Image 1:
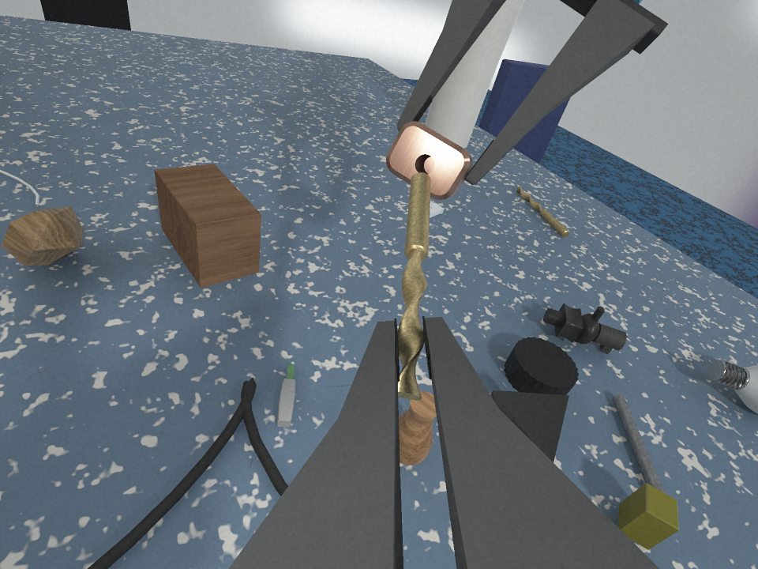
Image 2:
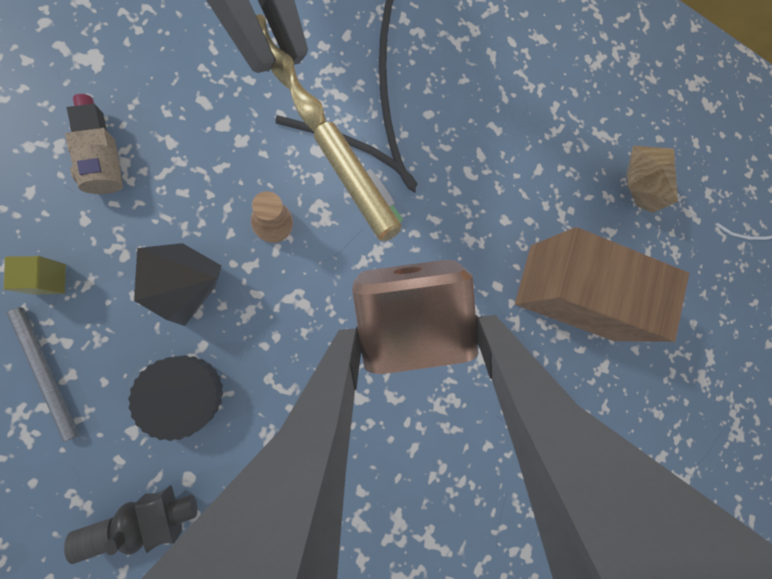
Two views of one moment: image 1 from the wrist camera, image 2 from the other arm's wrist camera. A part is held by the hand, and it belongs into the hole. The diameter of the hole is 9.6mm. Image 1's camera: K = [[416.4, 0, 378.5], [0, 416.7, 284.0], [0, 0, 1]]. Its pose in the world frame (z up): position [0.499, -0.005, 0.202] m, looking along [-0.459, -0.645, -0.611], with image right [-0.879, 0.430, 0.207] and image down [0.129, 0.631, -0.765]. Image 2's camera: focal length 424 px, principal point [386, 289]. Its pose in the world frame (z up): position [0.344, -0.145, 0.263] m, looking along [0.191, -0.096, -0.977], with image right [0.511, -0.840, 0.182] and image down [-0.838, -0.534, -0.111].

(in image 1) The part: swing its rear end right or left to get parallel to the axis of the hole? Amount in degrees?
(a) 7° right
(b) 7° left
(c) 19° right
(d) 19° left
b

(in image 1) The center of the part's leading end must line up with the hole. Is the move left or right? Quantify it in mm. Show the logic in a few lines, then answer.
Leading end at [420, 179], hole at [424, 164]
Gap along the axis ≈ 11.7 mm
Pushed straight in, it lands at [424, 179]
Its miss has a component of 0.5 px right
Scale that way ≈ 2.05 px/mm
Offset = 0.5 / 2.05 = 0.2 mm
Final answer: left, 0.2 mm

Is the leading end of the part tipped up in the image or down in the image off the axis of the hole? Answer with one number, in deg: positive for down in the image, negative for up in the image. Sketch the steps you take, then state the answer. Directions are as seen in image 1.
Leading end at [420, 179]
50 mm back along its center line: [415, 259]
If it were straight, that would be at [396, 181]
The difference has a component of 80.7 px down in the image
At about 2.75 px/mm, that's 80.7 / 2.75 = 29.3 mm
Its rear end leans asin(29.3 / 50) = 36° that way, so its leading end points up in the image
Final answer: -36

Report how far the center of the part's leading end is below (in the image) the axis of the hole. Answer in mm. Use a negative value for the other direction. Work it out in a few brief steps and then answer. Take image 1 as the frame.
Leading end at [420, 179], hole at [424, 164]
Gap along the axis ≈ 11.7 mm
Pushed straight in, it lands at [424, 179]
Its miss has a component of 14.8 px down in the image
Scale that way ≈ 2.15 px/mm
Offset = 14.8 / 2.15 = 6.9 mm
Final answer: 6.9
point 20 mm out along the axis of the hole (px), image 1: [417, 163]
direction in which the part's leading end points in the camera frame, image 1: [0.10, -0.77, 0.63]
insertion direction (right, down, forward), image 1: [0.27, -0.25, 0.93]
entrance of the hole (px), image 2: [407, 270]
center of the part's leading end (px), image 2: [391, 234]
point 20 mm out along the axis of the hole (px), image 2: [400, 209]
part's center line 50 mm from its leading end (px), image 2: [320, 124]
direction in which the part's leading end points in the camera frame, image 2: [0.51, 0.83, -0.23]
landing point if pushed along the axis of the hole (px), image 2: [395, 268]
